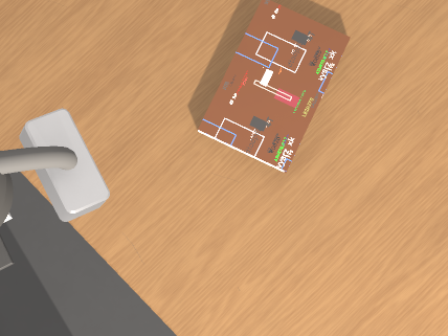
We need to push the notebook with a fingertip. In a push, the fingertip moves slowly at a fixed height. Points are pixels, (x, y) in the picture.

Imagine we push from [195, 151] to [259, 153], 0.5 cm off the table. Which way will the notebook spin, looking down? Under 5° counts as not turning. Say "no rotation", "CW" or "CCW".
CCW
